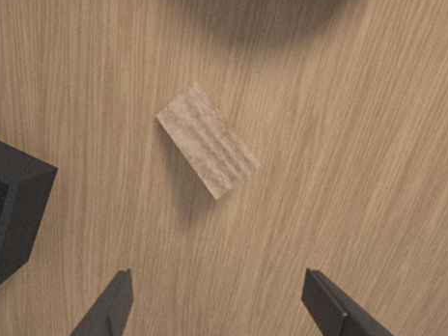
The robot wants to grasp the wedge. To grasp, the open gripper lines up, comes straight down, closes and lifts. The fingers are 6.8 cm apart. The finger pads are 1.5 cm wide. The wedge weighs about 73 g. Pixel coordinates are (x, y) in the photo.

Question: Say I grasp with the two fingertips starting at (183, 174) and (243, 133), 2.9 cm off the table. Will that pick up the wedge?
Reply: Yes
